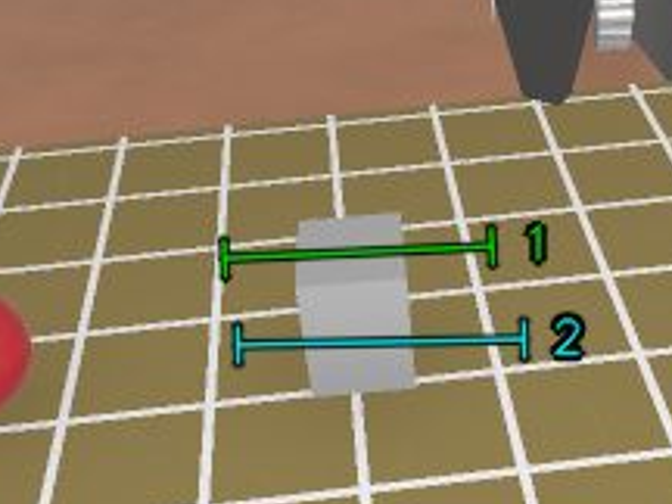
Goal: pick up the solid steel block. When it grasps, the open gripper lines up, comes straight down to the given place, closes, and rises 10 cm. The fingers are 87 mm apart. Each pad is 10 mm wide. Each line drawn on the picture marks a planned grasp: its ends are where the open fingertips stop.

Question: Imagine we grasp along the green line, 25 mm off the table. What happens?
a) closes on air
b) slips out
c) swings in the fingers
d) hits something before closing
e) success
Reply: e
